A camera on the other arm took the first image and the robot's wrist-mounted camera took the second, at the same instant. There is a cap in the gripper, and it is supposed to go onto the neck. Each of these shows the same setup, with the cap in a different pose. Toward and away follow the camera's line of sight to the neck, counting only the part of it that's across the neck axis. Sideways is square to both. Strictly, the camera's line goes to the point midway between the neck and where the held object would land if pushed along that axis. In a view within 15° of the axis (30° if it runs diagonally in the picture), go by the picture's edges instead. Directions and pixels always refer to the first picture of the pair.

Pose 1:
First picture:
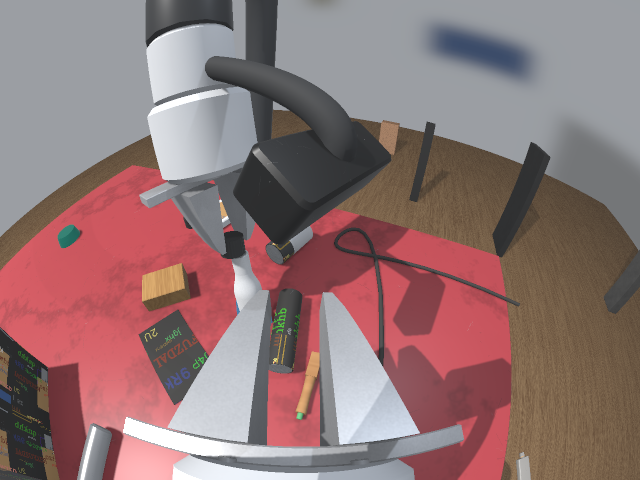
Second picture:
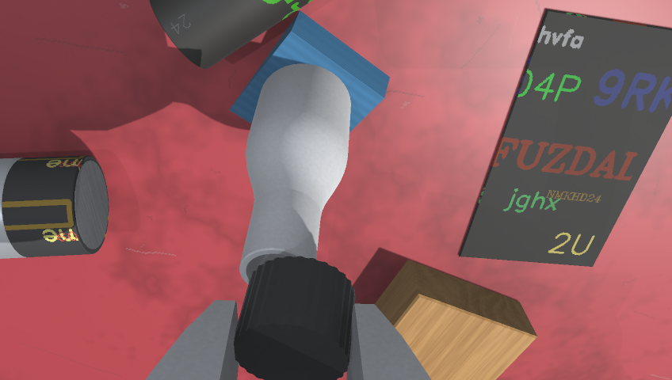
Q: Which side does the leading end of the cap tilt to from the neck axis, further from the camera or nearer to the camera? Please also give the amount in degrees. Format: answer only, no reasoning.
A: Nearer, 1°
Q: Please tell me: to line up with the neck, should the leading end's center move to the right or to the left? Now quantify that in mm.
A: Right, 4.5 mm
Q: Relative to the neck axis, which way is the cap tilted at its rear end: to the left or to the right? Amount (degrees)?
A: Right, 3°
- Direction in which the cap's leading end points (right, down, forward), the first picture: [0.01, 0.90, 0.44]
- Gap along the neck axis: 3.4 mm

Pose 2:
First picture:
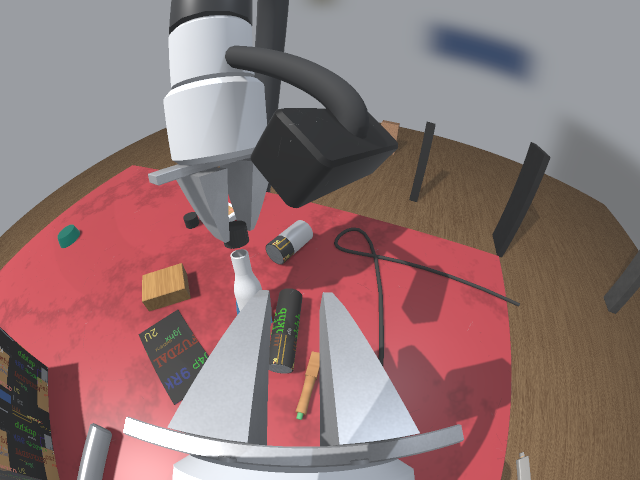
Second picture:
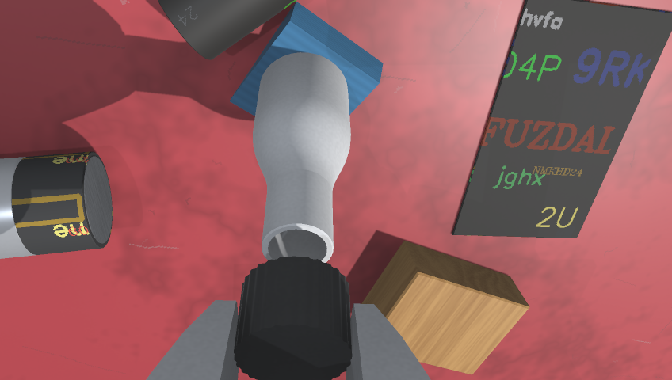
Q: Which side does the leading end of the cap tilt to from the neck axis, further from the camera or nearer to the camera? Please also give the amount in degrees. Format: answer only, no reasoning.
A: 0°
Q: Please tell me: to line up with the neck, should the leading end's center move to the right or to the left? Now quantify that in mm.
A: 0.0 mm
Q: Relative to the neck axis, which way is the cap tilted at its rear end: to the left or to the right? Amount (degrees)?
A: 0°
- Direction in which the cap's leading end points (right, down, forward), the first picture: [0.05, 0.88, 0.48]
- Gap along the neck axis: 10.1 mm
